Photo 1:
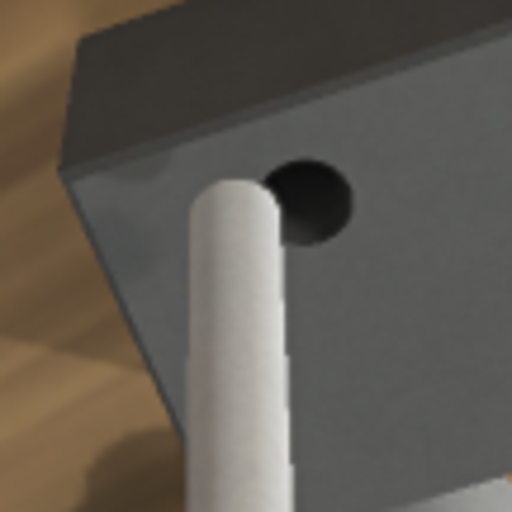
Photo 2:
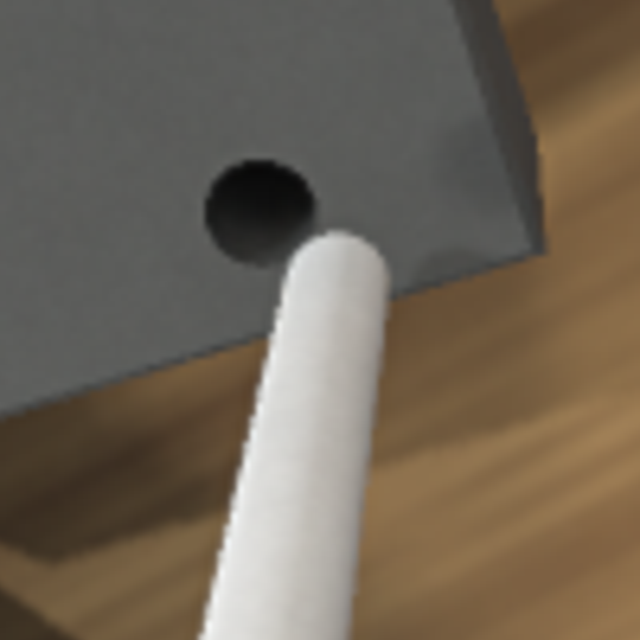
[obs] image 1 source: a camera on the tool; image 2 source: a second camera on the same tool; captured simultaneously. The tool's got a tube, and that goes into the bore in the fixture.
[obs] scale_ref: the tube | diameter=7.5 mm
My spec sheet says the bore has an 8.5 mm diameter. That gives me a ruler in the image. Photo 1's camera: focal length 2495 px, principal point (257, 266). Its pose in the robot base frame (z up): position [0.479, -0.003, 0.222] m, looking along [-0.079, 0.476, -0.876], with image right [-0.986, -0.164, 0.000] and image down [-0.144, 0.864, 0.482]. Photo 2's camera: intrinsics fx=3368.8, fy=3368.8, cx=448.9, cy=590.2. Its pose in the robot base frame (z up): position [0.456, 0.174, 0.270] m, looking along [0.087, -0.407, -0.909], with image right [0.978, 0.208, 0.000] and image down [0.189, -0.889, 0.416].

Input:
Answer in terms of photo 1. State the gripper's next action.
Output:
Tilt the tube's tail end 5.1 degrees closer to the camera, pivoting on its tip. Shift the tube 6.0 mm right and 2.7 mm farther from the camera. Then guide it straight in.
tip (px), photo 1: (234, 217)
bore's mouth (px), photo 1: (305, 202)
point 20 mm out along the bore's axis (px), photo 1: (309, 318)
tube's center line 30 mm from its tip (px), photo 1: (238, 438)
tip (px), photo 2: (338, 284)
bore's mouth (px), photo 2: (261, 213)
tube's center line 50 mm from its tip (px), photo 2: (301, 494)
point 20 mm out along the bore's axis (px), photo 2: (246, 304)
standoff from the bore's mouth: 7.6 mm
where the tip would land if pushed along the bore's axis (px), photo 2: (341, 250)
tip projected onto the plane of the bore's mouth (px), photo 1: (235, 176)
